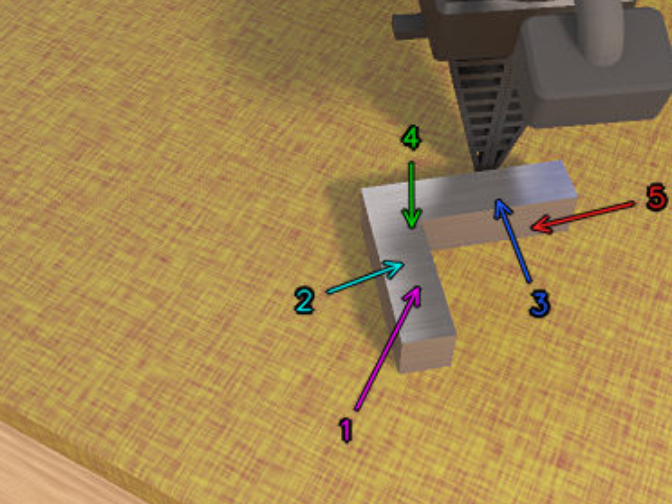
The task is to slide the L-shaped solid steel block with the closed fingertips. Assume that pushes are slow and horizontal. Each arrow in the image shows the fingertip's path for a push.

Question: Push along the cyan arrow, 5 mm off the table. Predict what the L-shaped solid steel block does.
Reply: It slides along with almost no turn.
